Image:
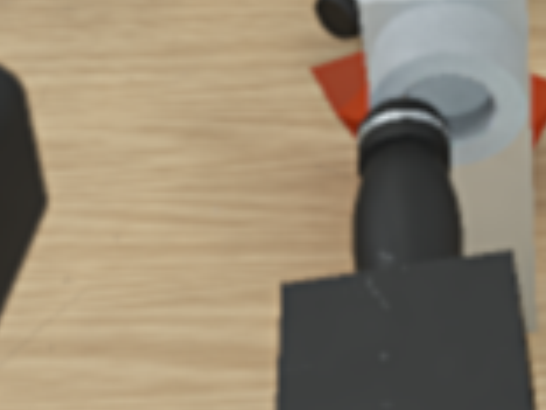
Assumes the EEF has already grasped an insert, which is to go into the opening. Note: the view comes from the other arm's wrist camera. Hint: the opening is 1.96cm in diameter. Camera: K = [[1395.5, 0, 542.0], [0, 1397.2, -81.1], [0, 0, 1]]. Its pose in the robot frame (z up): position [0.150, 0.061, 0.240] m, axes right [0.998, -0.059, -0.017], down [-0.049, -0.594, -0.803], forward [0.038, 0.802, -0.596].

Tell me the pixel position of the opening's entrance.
(448, 111)

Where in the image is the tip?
(402, 124)

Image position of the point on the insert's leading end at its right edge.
(442, 123)

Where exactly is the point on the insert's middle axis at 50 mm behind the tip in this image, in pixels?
(411, 328)

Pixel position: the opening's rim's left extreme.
(401, 111)

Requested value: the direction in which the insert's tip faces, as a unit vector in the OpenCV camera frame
[-0.11, -0.61, 0.78]

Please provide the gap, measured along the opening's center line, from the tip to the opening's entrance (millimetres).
3 mm

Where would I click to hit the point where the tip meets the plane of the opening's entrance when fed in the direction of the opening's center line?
(403, 113)

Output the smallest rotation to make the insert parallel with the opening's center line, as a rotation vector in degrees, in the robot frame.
[-2, 0, -3]

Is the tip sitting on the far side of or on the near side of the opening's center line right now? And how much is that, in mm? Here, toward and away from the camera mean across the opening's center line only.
Far side, 1 mm

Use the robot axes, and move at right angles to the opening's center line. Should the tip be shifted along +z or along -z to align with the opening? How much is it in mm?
0 mm

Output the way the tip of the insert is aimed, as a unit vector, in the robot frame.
[-0.05, 1.00, 0.03]

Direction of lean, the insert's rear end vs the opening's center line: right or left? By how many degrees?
Right, 3°

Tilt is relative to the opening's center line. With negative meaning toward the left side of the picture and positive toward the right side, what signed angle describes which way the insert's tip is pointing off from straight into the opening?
-3°
